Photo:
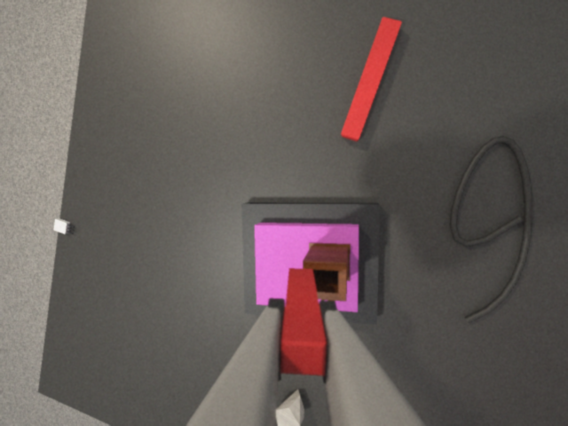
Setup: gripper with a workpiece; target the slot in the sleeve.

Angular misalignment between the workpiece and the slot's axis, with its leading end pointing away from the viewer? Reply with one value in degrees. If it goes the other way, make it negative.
5
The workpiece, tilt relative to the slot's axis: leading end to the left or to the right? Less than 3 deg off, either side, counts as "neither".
left
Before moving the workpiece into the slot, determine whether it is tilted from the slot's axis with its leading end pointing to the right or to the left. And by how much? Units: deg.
9 deg left
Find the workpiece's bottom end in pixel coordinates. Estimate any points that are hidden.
(300, 277)
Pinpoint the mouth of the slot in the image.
(324, 281)
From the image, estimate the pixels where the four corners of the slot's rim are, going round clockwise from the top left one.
(310, 269), (338, 270), (338, 293), (310, 291)
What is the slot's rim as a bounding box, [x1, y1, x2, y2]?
[310, 269, 338, 293]
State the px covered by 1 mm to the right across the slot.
1.7
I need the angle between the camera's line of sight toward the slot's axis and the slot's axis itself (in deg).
19
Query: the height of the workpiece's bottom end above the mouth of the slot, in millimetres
3.9
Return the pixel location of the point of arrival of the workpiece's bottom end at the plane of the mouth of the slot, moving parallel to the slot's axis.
(301, 275)
